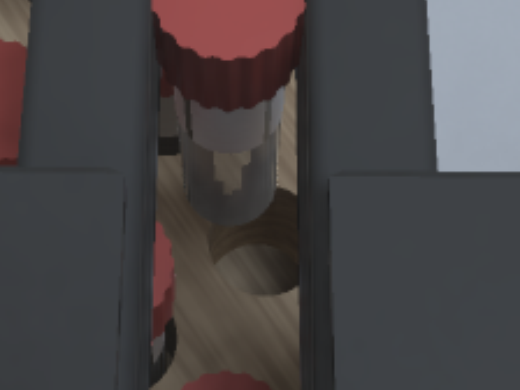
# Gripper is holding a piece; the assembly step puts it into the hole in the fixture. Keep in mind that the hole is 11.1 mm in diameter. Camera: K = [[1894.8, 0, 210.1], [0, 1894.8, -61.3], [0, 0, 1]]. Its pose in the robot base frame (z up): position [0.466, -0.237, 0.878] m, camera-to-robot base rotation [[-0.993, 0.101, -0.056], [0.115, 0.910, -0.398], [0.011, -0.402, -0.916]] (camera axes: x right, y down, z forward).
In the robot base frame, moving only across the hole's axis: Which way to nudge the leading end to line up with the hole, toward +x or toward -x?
-x
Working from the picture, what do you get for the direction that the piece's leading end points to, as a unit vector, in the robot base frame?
[-0.03, -0.02, -1.00]
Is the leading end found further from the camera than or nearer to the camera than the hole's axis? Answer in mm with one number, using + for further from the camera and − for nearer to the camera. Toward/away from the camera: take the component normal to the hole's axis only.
2.6
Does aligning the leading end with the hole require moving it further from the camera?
no
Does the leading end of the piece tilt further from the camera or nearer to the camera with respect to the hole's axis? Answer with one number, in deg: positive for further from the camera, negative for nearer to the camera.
2
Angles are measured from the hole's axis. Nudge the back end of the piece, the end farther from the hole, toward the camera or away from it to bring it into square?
Away from it
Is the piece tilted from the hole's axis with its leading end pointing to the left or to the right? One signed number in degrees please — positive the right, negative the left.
1
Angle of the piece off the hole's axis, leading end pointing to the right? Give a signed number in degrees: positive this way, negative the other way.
1
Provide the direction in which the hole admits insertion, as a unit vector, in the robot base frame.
[0.00, 0.00, -1.00]
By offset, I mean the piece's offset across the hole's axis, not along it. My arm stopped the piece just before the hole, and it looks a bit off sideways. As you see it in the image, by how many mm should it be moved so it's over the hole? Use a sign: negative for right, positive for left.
-3.9 mm
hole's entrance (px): (264, 239)
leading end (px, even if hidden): (230, 182)
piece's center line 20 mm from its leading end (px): (229, 121)
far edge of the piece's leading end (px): (234, 142)
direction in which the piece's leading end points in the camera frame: [0.01, 0.38, 0.93]
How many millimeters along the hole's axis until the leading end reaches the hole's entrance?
Can't tell exactly from nearly end-on: probably 4 to 23 mm. A look from the side would help.
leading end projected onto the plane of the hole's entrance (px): (228, 210)
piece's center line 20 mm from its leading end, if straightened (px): (234, 115)
